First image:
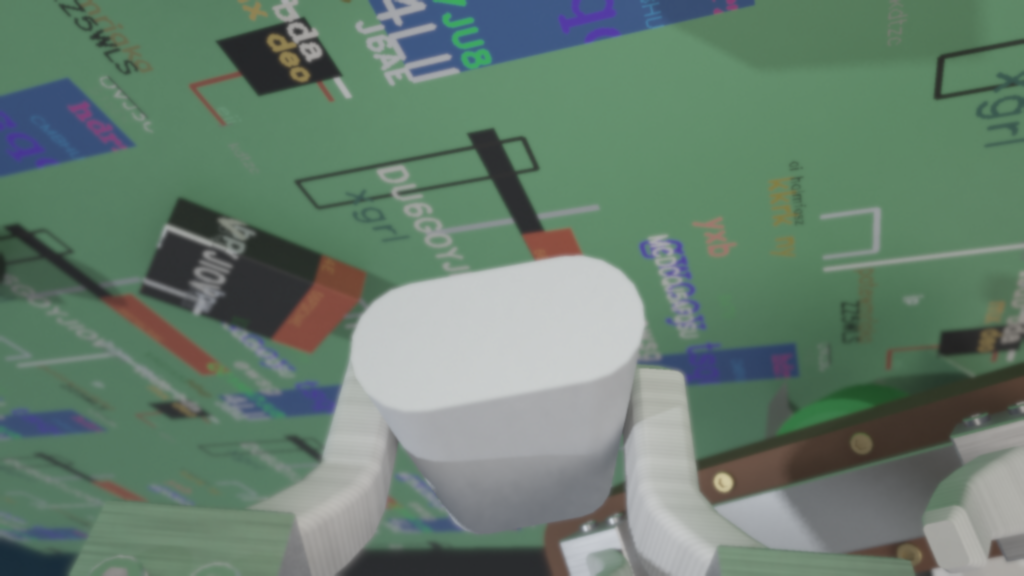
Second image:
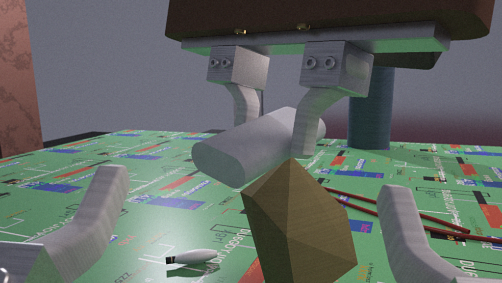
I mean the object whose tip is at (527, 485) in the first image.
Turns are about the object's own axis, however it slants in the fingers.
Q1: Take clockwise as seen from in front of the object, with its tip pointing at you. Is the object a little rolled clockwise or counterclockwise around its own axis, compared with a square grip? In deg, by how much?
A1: Clockwise, 14 degrees
